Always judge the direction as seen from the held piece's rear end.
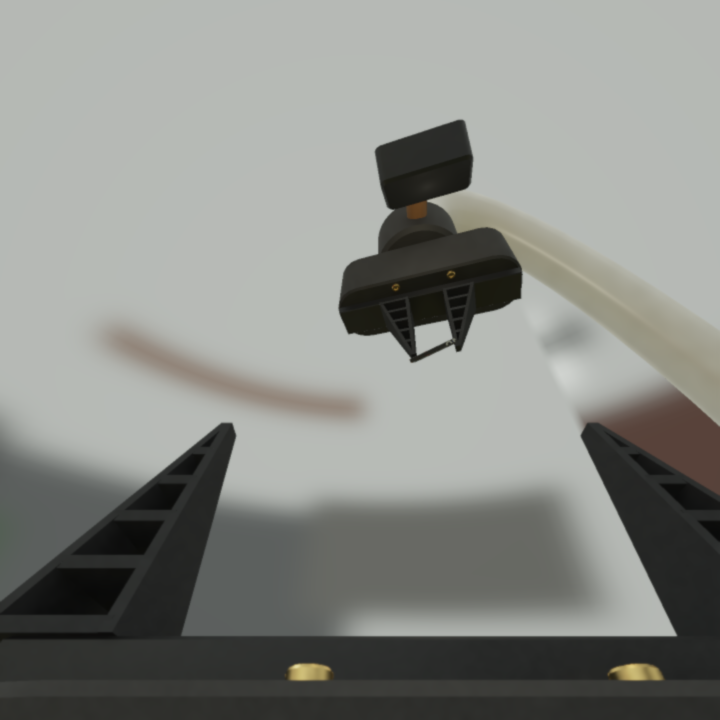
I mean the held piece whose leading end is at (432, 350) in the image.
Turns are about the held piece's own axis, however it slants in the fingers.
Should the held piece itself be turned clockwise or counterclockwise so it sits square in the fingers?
counterclockwise
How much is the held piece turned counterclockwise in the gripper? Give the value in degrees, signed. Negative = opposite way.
-15
